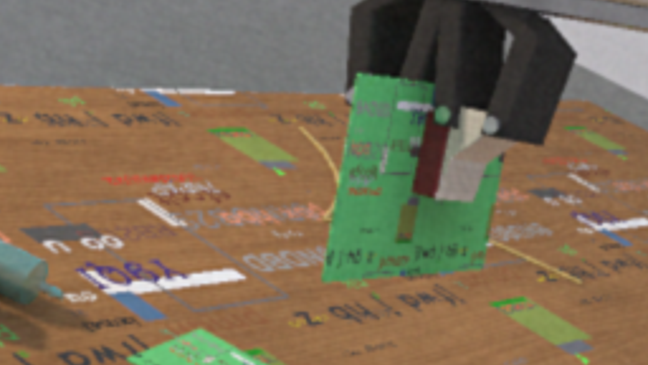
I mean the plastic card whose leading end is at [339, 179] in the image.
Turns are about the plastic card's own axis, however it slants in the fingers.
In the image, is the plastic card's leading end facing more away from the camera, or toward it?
Toward
